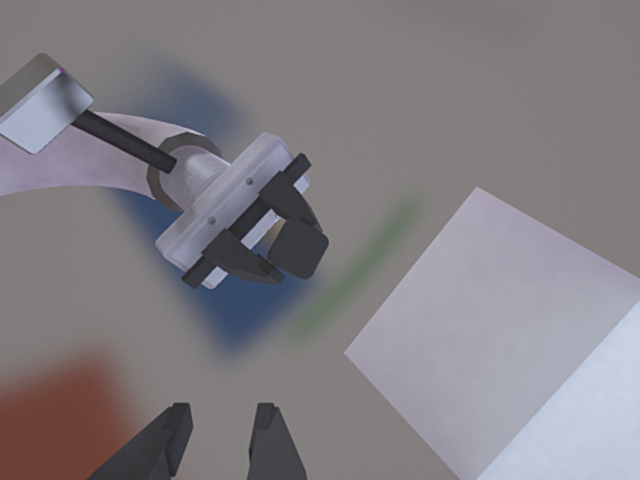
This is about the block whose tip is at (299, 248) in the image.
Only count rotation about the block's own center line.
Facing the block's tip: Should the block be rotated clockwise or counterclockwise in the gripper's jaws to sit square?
clockwise
